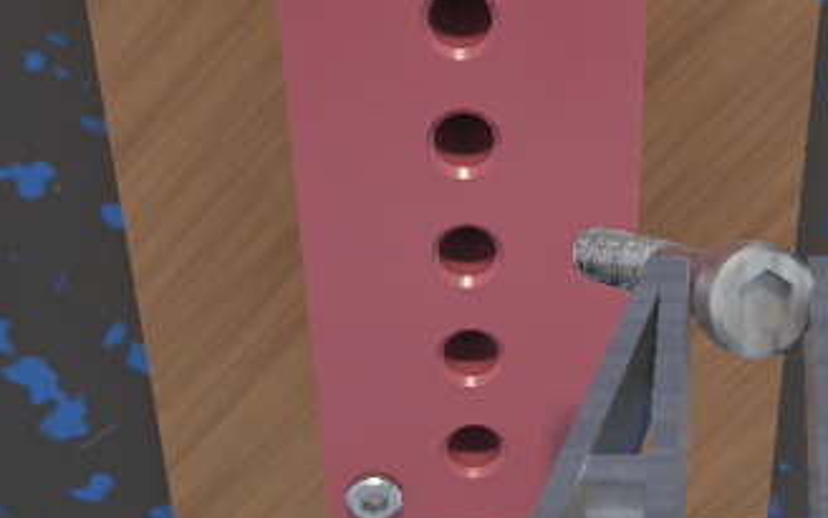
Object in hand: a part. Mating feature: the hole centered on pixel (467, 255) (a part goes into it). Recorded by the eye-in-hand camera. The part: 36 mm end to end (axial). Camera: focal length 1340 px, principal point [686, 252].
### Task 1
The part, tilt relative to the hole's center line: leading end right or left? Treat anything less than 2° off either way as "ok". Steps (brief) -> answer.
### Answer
Leading end at [597, 252]
30 mm back along its center line: [729, 291]
If it were straight, that would be at [633, 456]
The difference has a component of 104.8 px right
At about 13.99 px/mm, that's 104.8 / 13.99 = 7.5 mm
Its tail end leans asin(7.5 / 30) = 14° that way, so its leading end points left
Answer: left
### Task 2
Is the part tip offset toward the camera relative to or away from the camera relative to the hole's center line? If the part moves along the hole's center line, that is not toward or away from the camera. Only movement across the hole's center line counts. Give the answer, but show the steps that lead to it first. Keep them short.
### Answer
Leading end at [597, 252], hole at [467, 255]
Gap along the axis ≈ 18.9 mm
Pushed straight in, it lands at [582, 163]
Its miss has a component of 83.4 px toward the camera
Scale that way ≈ 8.51 px/mm
Offset = 83.4 / 8.51 = 9.8 mm
Answer: toward
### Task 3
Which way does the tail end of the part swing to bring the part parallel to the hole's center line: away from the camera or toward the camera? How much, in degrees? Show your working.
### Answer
Leading end at [597, 252]
30 mm back along its center line: [729, 291]
If it were straight, that would be at [633, 456]
The difference has a component of 130.1 px toward the camera
At about 11.61 px/mm, that's 130.1 / 11.61 = 11.2 mm
Its tail end leans asin(11.2 / 30) = 22° that way, so its leading end points away from the camera
Answer: away, 22°
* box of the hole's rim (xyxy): [438, 230, 496, 280]
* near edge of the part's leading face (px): [593, 226]
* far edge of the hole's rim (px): [470, 280]
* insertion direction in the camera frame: [-0.14, -0.49, 0.86]
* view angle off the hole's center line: 29°
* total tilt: 27°
